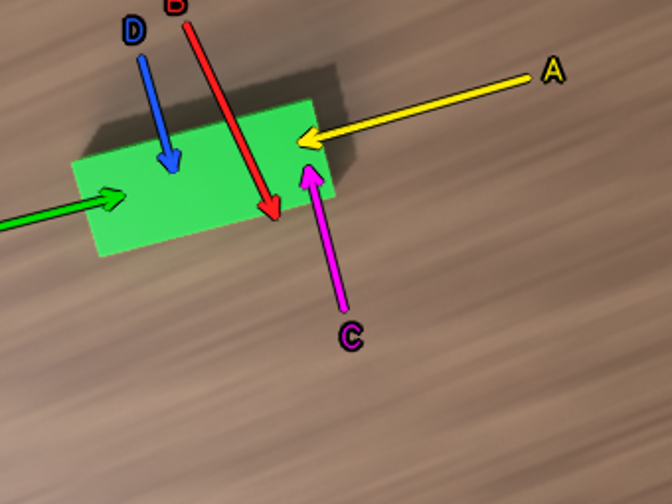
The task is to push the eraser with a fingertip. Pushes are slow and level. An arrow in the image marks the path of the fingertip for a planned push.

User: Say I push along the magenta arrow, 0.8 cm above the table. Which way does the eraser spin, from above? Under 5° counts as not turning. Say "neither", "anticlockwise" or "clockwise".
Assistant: anticlockwise
